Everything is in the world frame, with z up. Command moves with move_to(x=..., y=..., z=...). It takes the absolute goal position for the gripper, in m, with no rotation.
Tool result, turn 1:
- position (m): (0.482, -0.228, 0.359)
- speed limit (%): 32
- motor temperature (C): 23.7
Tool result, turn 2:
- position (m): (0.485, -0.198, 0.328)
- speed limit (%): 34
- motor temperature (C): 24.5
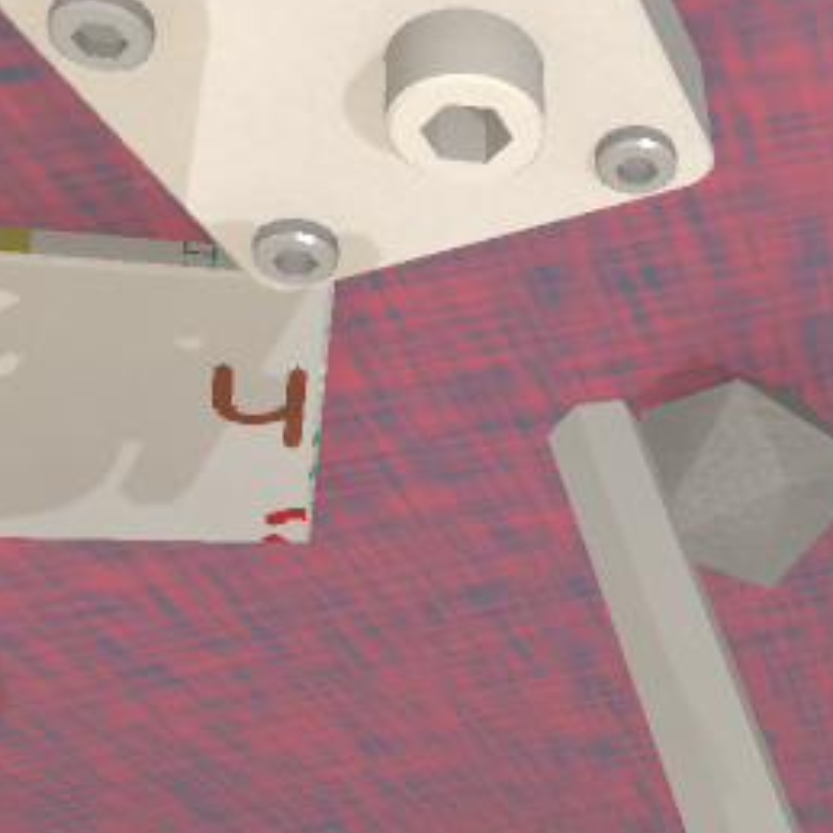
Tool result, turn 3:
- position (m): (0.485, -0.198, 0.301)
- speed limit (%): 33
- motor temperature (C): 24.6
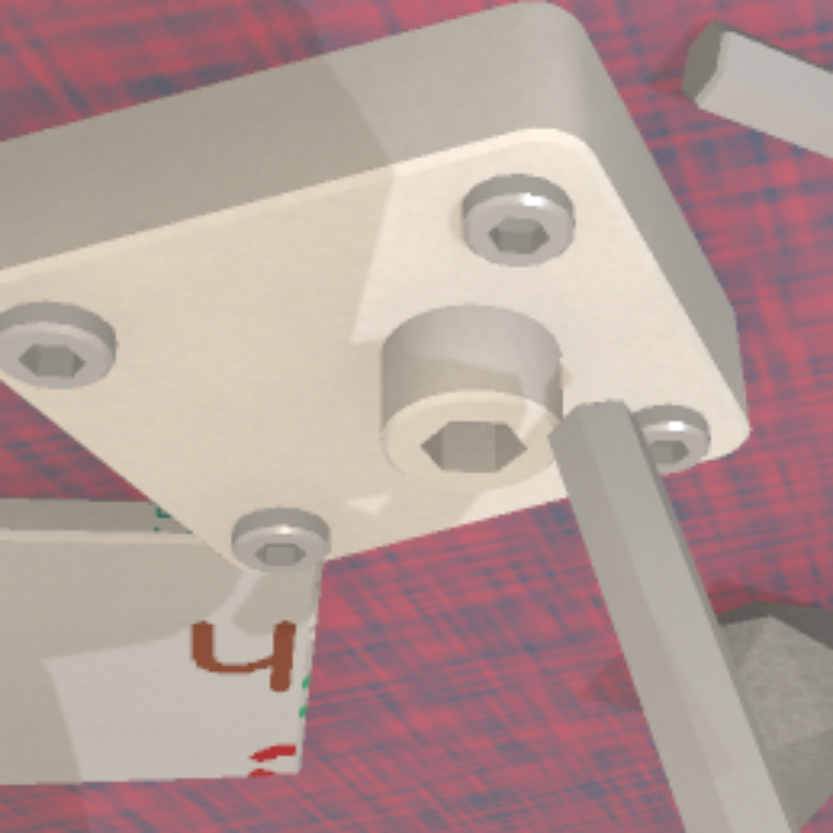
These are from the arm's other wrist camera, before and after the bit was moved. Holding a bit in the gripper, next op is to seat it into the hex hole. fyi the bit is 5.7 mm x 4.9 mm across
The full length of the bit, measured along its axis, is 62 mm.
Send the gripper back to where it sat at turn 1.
move_to(x=0.482, y=-0.228, z=0.359)
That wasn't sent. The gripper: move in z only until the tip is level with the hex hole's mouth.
move_to(x=0.485, y=-0.198, z=0.300)
